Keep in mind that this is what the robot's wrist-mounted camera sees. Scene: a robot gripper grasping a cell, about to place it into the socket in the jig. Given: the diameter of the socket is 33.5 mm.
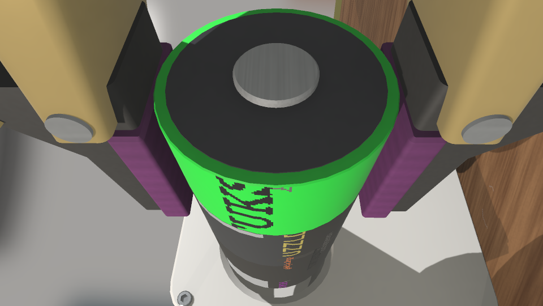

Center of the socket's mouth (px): (276, 241)
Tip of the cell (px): (275, 229)
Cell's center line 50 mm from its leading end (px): (275, 127)
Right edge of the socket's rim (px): (327, 252)
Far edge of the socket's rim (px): (286, 195)
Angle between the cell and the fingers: 0 degrees
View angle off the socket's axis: 17 degrees
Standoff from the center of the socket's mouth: 10.4 mm
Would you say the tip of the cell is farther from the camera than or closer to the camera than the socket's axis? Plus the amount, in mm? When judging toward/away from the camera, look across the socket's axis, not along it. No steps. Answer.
Farther, 0.1 mm
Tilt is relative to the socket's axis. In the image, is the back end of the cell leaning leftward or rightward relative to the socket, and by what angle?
Leftward, 4°
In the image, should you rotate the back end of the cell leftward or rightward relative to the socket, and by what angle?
Rightward, 4°
